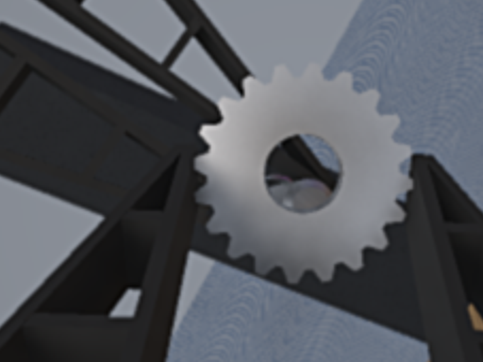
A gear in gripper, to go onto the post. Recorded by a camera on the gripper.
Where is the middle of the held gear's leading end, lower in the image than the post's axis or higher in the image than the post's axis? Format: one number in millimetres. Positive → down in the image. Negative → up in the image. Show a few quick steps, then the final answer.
Leading end at [302, 171], post at [310, 206]
Gap along the axis ≈ 20.9 mm
Pushed straight on, it lands at [283, 176]
Its miss has a component of 29.3 px up in the image
Scale that way ≈ 4.58 px/mm
Offset = 29.3 / 4.58 = 6.4 mm
Answer: -6.4
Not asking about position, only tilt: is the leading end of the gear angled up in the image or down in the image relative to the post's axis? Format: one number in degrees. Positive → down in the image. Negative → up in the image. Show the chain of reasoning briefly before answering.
Leading end at [302, 171]
10 mm back along its center line: [303, 173]
If it were straight, that would be at [313, 168]
The difference has a component of 4.9 px down in the image
At about 5.6 px/mm, that's 4.9 / 5.6 = 0.9 mm
Its rear end leans asin(0.9 / 10) = 5° that way, so its leading end points up in the image
Answer: -5
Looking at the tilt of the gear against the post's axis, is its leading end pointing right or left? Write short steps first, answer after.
Leading end at [302, 171]
10 mm back along its center line: [303, 173]
If it were straight, that would be at [313, 168]
The difference has a component of 10.0 px left
At about 5.48 px/mm, that's 10.0 / 5.48 = 1.8 mm
Its rear end leans asin(1.8 / 10) = 10° that way, so its leading end points right
Answer: right
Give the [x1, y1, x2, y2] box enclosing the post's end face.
[292, 187, 329, 225]
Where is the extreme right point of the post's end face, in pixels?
[329, 206]
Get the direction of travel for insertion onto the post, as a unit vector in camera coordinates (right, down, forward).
[-0.20, 0.04, 0.98]
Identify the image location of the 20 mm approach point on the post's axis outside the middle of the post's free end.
[332, 205]
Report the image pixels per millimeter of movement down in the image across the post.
4.6
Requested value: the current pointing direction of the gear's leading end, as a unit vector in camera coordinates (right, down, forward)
[-0.02, -0.05, 1.00]
